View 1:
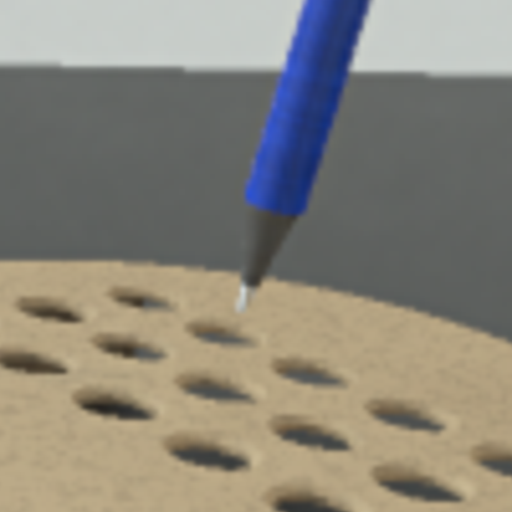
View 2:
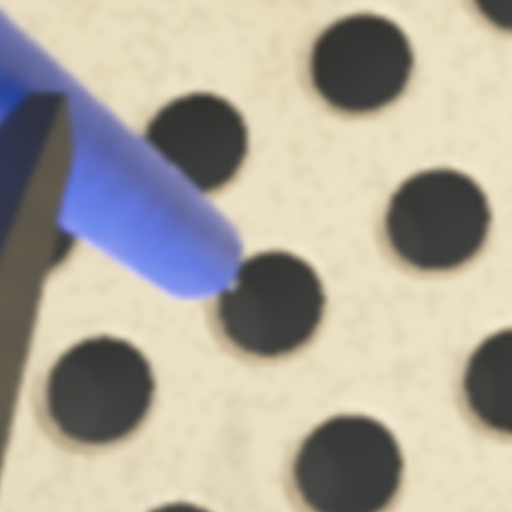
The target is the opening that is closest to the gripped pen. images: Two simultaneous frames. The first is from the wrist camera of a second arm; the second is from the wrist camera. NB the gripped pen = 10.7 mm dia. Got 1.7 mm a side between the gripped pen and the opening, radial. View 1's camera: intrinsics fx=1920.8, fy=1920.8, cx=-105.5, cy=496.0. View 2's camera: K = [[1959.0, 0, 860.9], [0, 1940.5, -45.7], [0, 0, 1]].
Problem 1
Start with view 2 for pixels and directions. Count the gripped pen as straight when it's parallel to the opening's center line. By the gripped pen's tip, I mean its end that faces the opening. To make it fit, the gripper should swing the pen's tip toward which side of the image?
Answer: Right
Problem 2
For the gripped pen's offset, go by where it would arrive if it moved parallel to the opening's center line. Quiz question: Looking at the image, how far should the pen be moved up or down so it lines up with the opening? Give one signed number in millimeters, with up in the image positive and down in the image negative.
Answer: -2 mm
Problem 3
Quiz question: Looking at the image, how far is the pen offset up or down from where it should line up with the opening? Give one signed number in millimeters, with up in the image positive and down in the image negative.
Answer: +2 mm
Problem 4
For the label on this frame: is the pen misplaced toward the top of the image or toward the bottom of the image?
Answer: Top
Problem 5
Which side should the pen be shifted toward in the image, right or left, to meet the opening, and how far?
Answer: Right, 1 mm
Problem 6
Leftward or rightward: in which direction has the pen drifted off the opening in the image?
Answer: Leftward
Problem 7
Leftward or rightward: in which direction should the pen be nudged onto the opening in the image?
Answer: Rightward
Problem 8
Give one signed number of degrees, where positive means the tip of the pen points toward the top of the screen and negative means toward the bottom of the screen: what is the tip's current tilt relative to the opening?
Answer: -7
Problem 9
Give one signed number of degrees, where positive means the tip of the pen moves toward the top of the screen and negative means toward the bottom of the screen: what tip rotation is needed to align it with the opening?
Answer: 7
